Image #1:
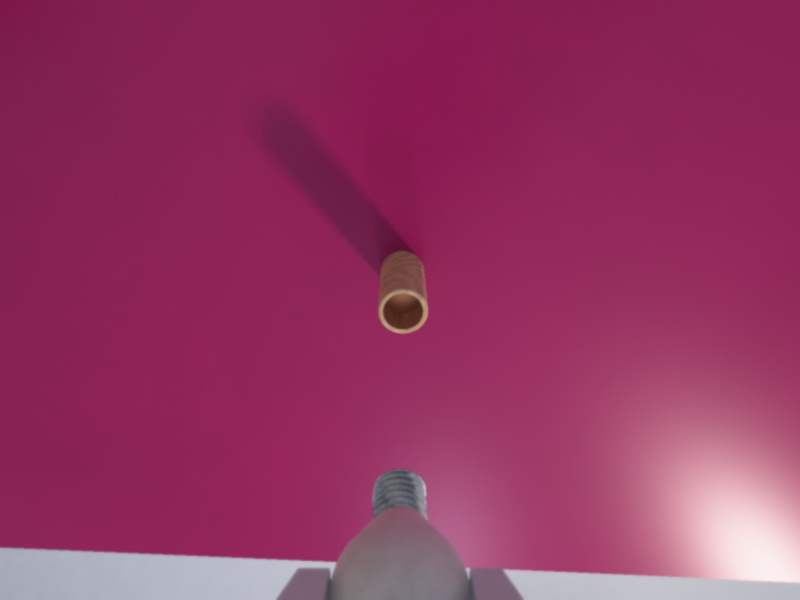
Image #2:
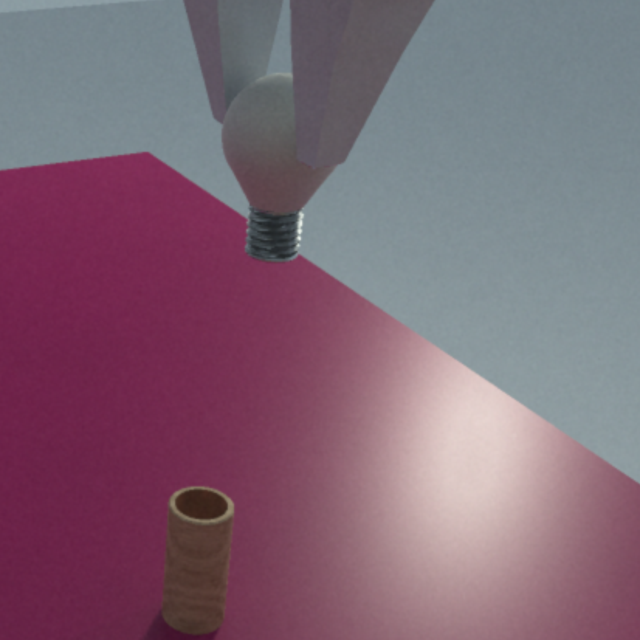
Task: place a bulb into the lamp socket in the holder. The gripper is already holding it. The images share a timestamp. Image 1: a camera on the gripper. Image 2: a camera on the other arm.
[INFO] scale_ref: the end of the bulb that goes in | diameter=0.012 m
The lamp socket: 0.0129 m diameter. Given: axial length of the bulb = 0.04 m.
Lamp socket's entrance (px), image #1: (403, 311)
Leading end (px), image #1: (399, 487)
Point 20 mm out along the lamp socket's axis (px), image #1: (403, 342)
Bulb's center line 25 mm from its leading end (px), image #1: (399, 583)
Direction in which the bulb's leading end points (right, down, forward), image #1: [-0.01, -0.43, 0.90]
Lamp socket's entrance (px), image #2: (201, 504)
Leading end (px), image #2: (271, 253)
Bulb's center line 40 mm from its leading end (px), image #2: (289, 74)
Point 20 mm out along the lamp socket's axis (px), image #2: (206, 434)
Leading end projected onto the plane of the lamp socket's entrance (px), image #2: (247, 495)
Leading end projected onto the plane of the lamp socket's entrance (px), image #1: (399, 345)

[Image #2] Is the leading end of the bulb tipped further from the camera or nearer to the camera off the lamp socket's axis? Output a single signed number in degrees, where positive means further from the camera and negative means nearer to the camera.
0

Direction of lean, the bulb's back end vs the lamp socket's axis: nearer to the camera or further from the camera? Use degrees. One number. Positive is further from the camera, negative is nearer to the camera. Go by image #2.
0

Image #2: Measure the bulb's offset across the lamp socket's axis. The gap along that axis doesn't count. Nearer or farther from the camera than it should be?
farther

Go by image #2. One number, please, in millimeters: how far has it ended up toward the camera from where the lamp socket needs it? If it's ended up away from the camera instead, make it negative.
-6.1 mm

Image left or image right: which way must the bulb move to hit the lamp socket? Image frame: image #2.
Image left

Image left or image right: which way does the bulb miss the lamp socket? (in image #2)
Image right

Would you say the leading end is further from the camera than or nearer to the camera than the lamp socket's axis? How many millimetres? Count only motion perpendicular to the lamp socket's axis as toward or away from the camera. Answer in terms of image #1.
Further, 12.4 mm

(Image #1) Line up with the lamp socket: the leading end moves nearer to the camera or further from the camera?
Nearer
